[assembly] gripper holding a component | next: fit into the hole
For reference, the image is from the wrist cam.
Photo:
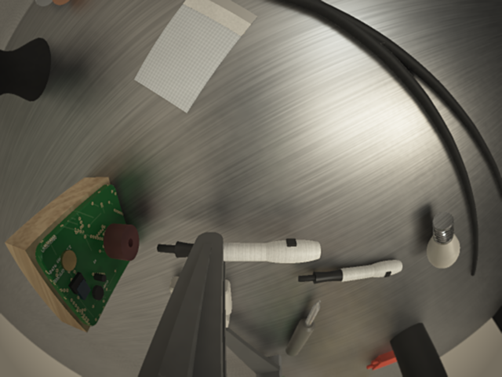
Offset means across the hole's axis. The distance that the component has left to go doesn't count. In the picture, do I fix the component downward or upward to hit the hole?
Fix it upward in the picture.
